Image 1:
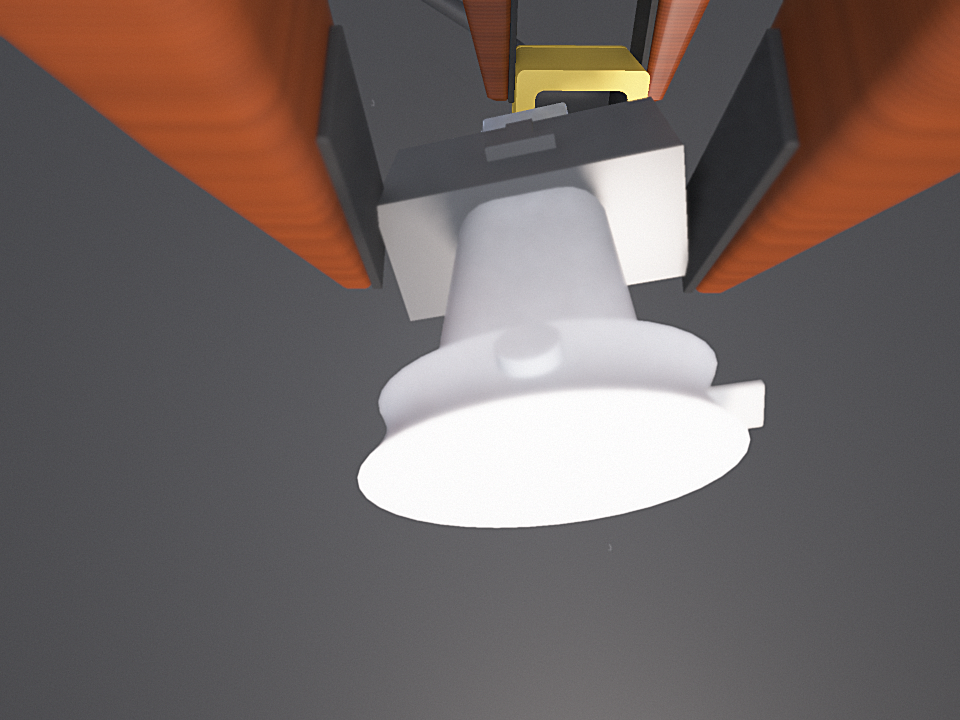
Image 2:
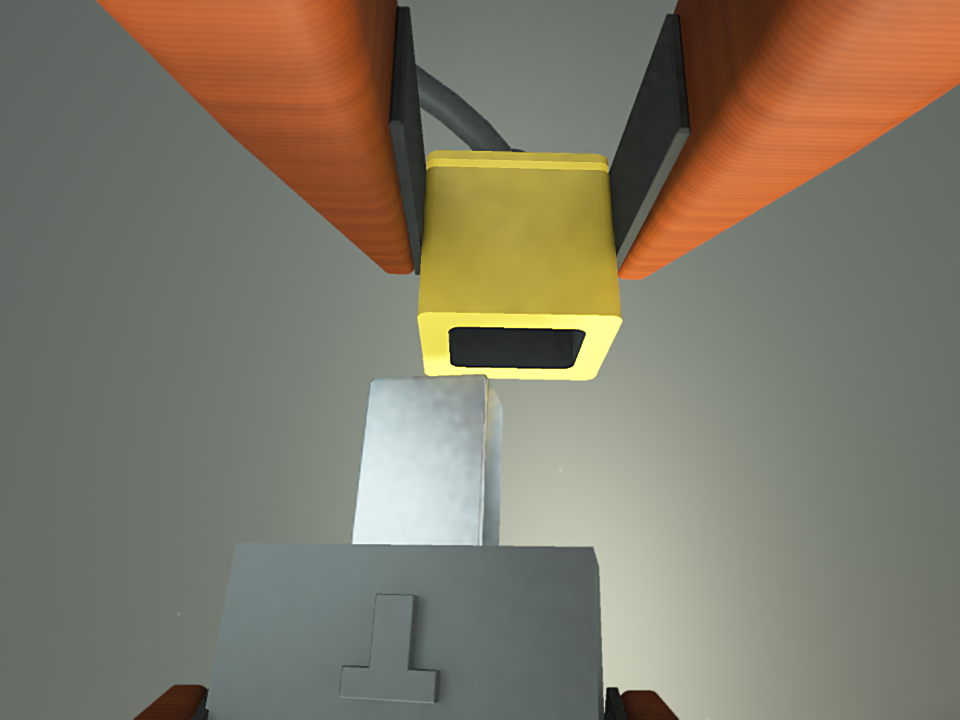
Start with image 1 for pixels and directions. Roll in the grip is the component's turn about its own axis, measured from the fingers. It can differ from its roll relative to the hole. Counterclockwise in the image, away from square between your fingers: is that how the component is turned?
Yes
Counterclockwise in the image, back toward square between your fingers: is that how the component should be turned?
No
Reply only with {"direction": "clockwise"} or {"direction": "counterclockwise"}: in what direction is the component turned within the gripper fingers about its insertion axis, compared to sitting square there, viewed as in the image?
{"direction": "counterclockwise"}
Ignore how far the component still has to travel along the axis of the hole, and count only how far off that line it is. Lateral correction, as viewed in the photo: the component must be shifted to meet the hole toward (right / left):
Right
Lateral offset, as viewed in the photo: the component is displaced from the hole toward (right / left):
Left
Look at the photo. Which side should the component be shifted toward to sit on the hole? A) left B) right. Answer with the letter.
B
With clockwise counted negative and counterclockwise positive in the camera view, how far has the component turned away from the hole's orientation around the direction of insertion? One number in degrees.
+12.7°
